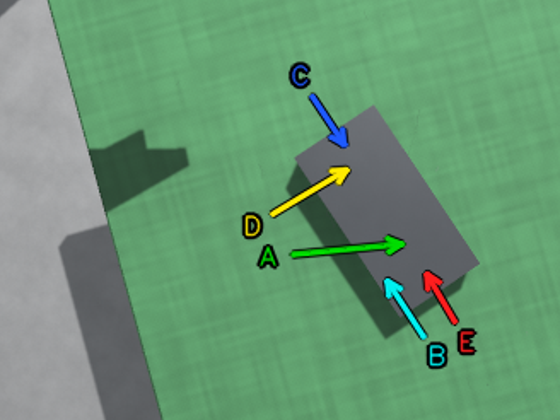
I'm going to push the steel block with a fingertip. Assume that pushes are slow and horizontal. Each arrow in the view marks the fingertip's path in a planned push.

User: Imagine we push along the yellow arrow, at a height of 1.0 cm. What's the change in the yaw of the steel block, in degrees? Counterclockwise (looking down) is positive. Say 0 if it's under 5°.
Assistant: -21
